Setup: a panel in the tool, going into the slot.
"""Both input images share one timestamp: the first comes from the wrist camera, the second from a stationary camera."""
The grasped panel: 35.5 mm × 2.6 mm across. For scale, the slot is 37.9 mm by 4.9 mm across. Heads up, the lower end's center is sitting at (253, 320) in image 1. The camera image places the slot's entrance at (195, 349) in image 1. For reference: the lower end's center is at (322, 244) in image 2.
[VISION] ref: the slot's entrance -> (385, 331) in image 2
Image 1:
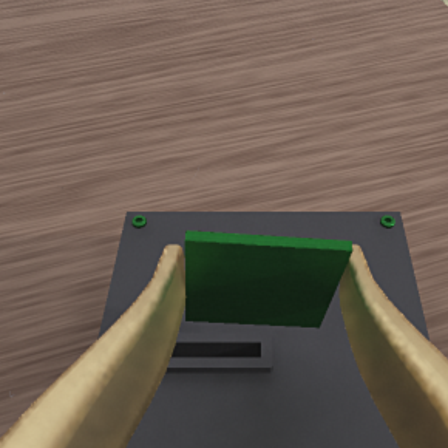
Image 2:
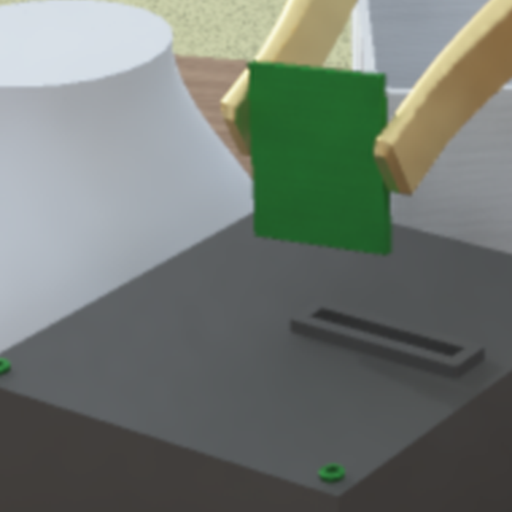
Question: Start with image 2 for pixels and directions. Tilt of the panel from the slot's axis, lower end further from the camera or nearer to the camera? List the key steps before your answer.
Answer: If it were straight, the panel would be seen about 66° from end-on
It's seen about 75° from end-on
Its top leans 75 - 66 = 9° further from the camera, so its lower end points nearer to the camera
Answer: Nearer

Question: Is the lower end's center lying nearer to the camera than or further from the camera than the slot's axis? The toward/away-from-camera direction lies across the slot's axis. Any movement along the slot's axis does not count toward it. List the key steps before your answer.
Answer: Image 2: lower end at (322, 244), slot at (385, 331)
Image 1: lower end at (253, 320), slot at (195, 349)
Let g be the gap along the axis, d the offset away from image 2's camera, and s the offset to the right in image 2
s ≈ -13.1 mm
In image 2 it looks 19.2 mm out along the axis: 0.9 g + 0.44 d + 0.01 s = 19.2
In image 1 it looks 4.5 mm out along the axis: 0.5 g - 0.79 d - 0.35 s = 4.5
Solving: g = 16.4 mm, d = 10.5 mm
Answer: Further
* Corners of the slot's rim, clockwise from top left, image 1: (130, 342), (261, 342), (261, 357), (127, 357)
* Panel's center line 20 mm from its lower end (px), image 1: (260, 284)
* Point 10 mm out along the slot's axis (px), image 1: (192, 331)
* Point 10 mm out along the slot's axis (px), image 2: (384, 289)
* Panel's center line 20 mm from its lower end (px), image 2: (319, 154)
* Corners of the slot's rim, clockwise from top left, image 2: (308, 316), (322, 307), (465, 347), (452, 357)
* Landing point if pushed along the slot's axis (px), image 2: (324, 313)
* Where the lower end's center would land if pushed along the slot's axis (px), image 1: (253, 351)

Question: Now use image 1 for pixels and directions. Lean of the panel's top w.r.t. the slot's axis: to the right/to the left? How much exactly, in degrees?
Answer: 5° right

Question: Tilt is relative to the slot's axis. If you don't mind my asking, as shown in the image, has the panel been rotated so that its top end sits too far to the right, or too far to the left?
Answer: Its top end sits 5° too far to the right.
